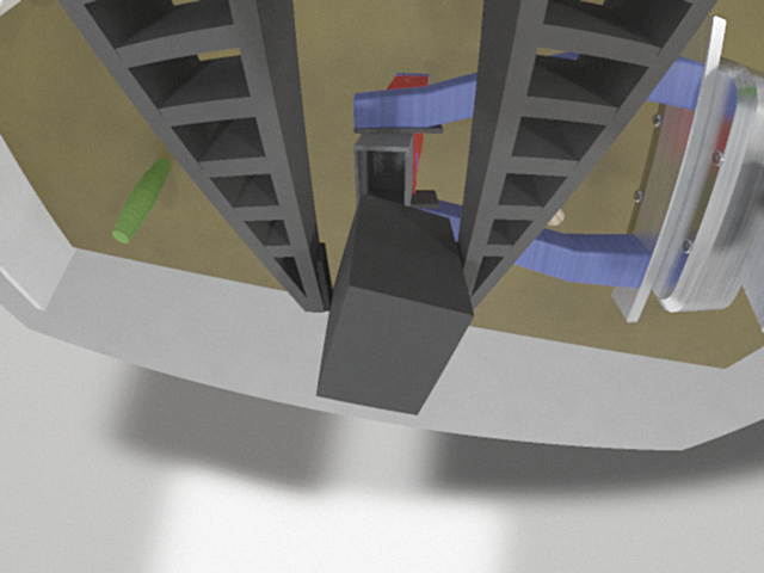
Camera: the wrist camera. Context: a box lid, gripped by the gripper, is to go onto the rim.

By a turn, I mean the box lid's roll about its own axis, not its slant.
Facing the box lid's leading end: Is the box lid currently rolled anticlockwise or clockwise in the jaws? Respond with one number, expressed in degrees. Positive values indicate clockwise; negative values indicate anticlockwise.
-17
